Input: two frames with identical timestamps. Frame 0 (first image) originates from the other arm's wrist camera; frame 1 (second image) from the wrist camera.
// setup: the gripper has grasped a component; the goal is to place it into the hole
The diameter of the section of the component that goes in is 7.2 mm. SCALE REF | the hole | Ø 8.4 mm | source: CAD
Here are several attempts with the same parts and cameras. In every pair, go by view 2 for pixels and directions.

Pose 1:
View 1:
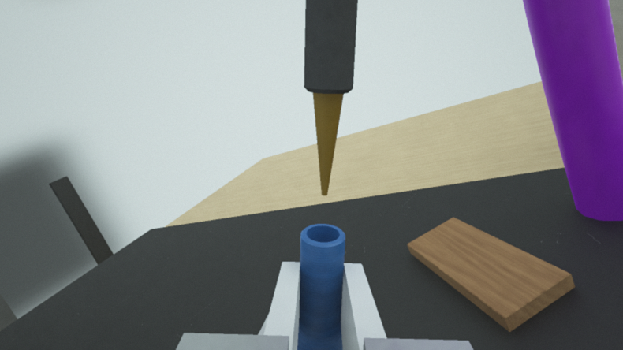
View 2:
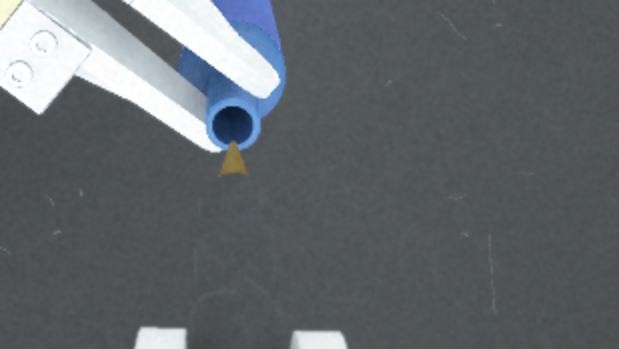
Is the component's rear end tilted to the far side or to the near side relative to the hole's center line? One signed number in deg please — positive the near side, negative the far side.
0.0

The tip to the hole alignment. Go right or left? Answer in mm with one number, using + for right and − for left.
0.0
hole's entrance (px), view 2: [232, 125]
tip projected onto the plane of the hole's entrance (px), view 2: [232, 125]
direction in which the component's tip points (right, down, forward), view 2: [-0.01, -0.22, 0.98]

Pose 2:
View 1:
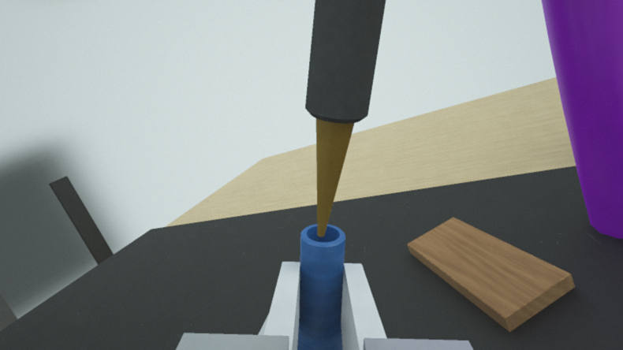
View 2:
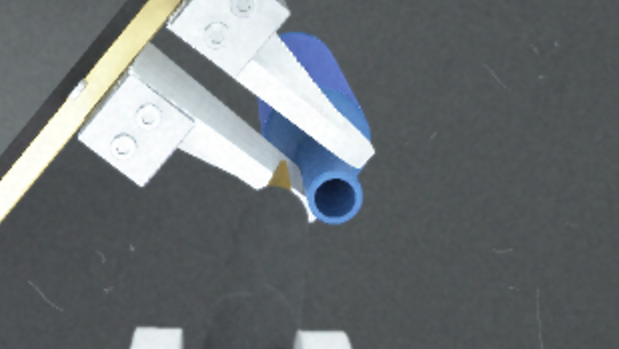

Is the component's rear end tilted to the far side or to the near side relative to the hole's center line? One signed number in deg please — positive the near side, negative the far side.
2.3

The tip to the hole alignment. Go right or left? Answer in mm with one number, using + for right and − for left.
8.1
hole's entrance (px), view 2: [335, 198]
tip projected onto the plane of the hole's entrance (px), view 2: [280, 149]
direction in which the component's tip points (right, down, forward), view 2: [0.11, -0.17, 0.98]
